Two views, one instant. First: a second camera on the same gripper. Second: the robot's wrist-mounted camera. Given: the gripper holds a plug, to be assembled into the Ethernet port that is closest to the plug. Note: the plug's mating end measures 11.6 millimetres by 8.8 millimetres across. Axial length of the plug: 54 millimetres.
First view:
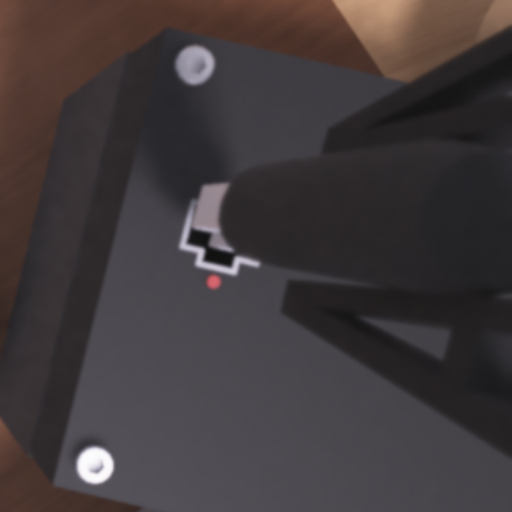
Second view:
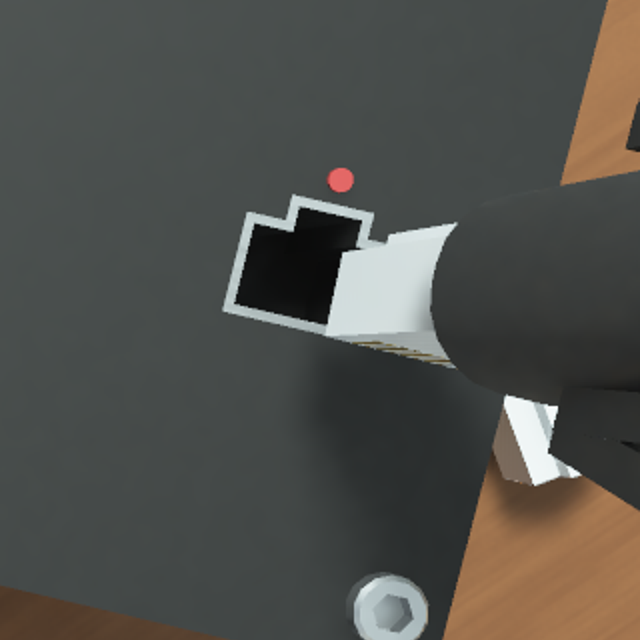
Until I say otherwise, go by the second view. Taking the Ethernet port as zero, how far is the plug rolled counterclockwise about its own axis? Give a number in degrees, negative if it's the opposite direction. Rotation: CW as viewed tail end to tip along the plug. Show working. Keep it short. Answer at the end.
Across its tip, its midline runs from [390, 367] to [413, 256]
Matched to the Ethernet port, that would run from [390, 367] to [413, 256]
So it's rolled about 0°
Final answer: 0
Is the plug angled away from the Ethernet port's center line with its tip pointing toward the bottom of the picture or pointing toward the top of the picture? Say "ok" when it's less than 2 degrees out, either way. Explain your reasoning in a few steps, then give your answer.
Tip at [401, 311]
20 mm back along its center line: [592, 297]
If it were straight, that would be at [555, 312]
The difference has a component of 14.3 px toward the top of the picture
At about 15.94 px/mm, that's 14.3 / 15.94 = 0.9 mm
Its tail end leans asin(0.9 / 20) = 3° that way, so its tip points toward the bottom of the picture
Final answer: down
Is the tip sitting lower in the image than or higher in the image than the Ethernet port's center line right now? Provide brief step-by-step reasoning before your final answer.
Tip at [401, 311], Ethernet port at [314, 279]
Gap along the axis ≈ 8.9 mm
Pushed straight in, it lands at [350, 311]
Its miss has a component of 32.6 px toward the bottom of the picture
Scale that way ≈ 11.99 px/mm
Offset = 32.6 / 11.99 = 2.7 mm
Final answer: lower
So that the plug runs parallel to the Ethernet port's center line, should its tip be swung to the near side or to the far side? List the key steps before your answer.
If it were straight, the plug would be seen about 25° from end-on
It's seen about 32° from end-on
Its tail end leans 32 - 25 = 7° to the far side, so its tip points to the near side
Final answer: far side
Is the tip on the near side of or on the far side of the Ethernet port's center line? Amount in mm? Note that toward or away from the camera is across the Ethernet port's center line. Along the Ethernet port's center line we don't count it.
3.0 mm to the far side
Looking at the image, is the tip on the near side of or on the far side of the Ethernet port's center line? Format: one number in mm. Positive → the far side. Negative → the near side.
3.0
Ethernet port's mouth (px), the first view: [225, 232]
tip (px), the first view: [234, 214]
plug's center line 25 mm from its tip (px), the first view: [317, 216]
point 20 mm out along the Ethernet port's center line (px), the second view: [435, 273]
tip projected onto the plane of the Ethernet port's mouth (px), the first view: [207, 216]
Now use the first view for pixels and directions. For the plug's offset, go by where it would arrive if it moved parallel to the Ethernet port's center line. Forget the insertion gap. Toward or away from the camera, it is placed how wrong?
Too much toward the camera
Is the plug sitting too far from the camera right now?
No
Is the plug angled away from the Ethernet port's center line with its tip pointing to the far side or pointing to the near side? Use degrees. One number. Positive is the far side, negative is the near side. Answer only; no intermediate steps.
7
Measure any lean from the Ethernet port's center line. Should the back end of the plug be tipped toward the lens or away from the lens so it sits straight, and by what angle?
Away from the lens, 7°
